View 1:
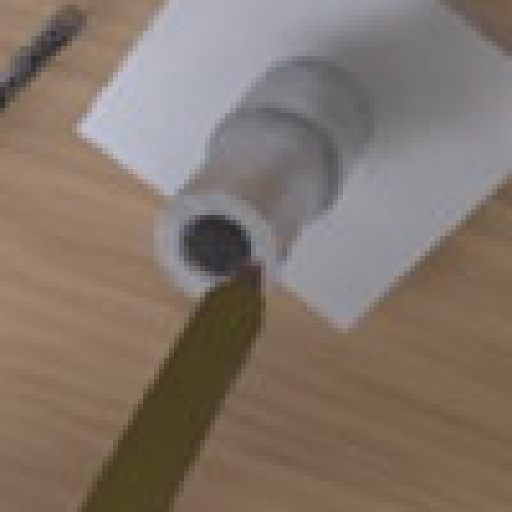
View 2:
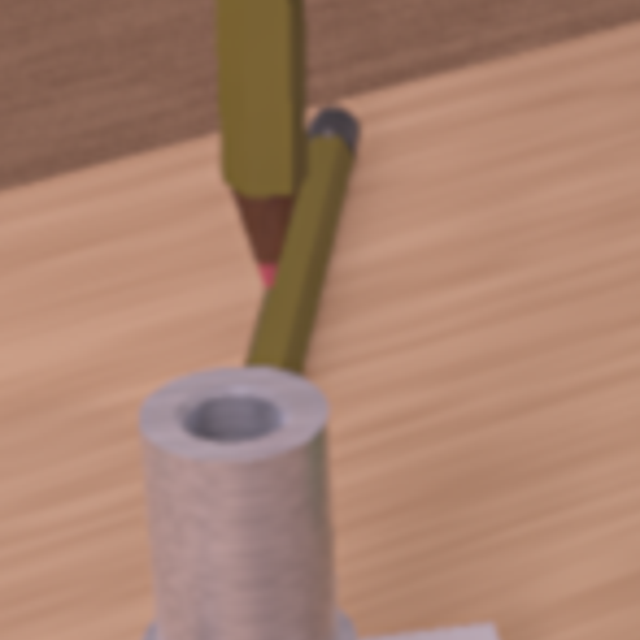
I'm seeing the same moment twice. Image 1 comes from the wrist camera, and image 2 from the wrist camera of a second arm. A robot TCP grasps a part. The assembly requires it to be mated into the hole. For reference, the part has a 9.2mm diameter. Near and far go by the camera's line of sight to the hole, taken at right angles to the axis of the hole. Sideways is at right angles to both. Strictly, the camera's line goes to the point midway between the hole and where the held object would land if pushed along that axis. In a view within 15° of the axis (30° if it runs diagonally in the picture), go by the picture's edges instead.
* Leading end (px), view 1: (261, 261)
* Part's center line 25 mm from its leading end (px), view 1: (207, 357)
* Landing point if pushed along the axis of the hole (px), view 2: (272, 364)
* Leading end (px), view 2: (268, 286)
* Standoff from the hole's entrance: 9 mm
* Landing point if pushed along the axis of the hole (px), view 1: (280, 231)
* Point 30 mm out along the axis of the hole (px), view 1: (144, 353)
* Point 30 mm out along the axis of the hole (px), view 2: (216, 153)
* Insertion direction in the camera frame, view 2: [0.02, 0.83, 0.55]
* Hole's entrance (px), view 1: (216, 248)

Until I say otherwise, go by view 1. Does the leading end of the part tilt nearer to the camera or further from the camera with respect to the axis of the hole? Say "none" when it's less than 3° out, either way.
none

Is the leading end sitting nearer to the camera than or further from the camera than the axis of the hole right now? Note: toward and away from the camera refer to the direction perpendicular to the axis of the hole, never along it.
Nearer
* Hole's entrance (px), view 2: (233, 412)

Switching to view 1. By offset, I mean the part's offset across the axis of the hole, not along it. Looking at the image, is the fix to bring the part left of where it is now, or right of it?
The fix is to bring it left.

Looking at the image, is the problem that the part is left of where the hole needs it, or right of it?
It's right of it.
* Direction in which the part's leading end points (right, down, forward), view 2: [0.00, 0.83, 0.55]
